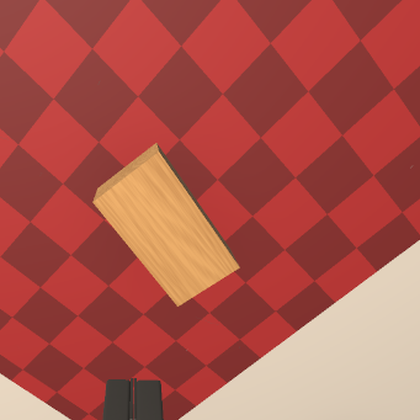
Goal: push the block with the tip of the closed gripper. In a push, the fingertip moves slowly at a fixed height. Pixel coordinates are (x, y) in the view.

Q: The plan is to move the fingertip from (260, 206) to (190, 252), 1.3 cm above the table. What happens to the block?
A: It slides, and turns clockwise by about 35° (seen from above).
